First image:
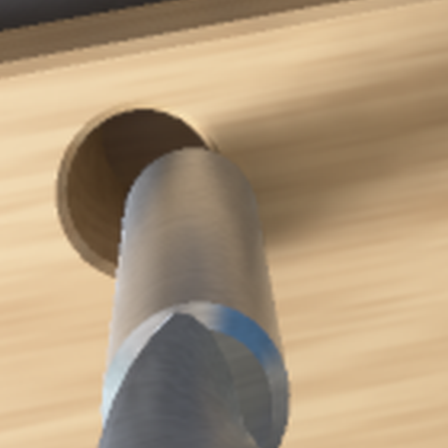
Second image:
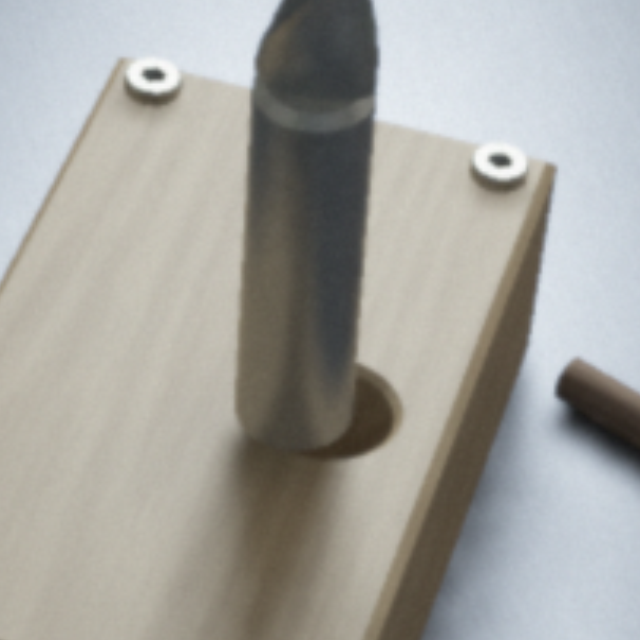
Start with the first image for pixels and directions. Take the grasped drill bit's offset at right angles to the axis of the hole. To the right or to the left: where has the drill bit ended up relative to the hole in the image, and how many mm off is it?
To the right, 4.7 mm

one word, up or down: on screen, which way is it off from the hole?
down

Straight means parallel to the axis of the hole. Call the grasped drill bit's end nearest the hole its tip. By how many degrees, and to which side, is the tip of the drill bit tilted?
5° to the left

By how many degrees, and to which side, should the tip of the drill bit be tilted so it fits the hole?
5° to the right
